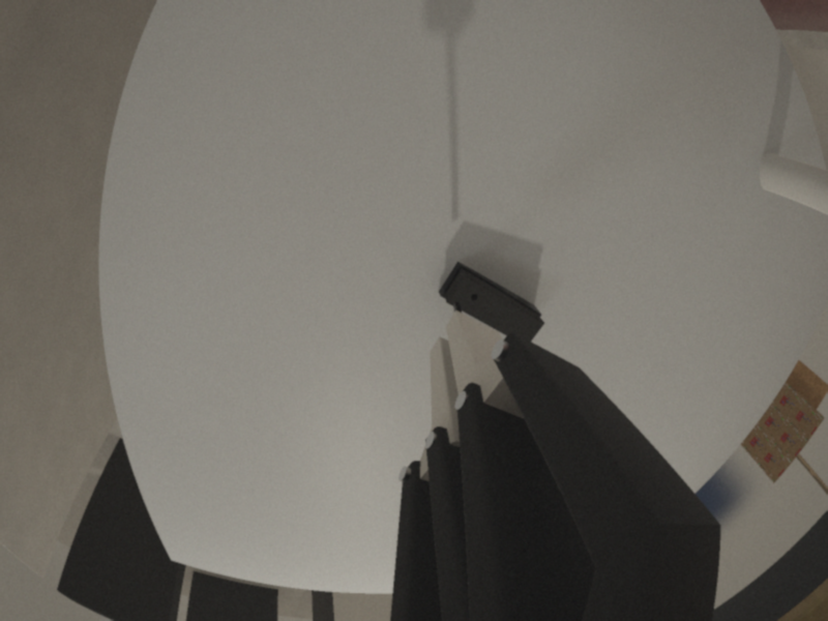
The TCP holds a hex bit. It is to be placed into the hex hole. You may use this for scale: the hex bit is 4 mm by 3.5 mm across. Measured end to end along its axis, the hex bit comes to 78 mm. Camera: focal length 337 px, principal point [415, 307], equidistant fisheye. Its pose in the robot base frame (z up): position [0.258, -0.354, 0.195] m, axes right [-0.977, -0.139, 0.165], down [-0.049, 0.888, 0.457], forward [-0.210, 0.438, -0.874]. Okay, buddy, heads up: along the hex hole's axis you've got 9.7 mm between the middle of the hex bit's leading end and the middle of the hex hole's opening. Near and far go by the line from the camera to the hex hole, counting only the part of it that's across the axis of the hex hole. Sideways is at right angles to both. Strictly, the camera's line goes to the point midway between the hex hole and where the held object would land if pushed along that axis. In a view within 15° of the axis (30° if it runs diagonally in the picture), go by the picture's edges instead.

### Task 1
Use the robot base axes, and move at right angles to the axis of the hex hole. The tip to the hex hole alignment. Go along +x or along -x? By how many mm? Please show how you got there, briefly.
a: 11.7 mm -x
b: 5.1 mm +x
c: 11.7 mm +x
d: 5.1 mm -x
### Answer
Move right ≈ 11.4 mm, along [-0.84, -0.53, 0.10]
Move farther from the camera ≈ 4.1 mm, along [-0.52, 0.84, 0.14]
x: 11.4 × -0.84 + 4.1 × -0.52 = -11.7 mm
So: a
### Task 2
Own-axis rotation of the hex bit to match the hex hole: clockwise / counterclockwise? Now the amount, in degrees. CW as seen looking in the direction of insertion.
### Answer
Can't tell exactly from this view: probably between 23 deg clockwise and 17 deg counterclockwise. A closer look or another angle would help.
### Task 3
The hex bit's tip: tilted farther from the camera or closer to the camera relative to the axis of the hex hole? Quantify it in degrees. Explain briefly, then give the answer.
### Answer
Tip at [456, 304]
10 mm back along its center line: [457, 308]
If it were straight, that would be at [459, 311]
The difference has a component of 3.3 px closer to the camera
At about 1.66 px/mm, that's 3.3 / 1.66 = 2.0 mm
Its rear end leans asin(2.0 / 10) = 12° that way, so its tip points farther from the camera
So: farther, 12 deg
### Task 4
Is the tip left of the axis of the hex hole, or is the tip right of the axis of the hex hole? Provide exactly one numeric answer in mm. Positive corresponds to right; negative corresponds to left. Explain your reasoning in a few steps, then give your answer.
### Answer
Tip at [456, 304], hex hole at [474, 297]
Gap along the axis ≈ 9.7 mm
Pushed straight in, it lands at [454, 298]
Its miss has a component of 18.9 px left
Scale that way ≈ 1.66 px/mm
Offset = 18.9 / 1.66 = 11.4 mm
So: -11.4
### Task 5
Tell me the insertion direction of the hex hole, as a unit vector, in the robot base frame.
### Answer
[-0.16, 0.07, -0.99]
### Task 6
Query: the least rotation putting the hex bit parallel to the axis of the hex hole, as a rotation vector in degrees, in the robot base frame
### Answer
[-9, -7, 1]
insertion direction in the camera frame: [-0.02, -0.38, 0.92]
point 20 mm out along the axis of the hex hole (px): [480, 310]
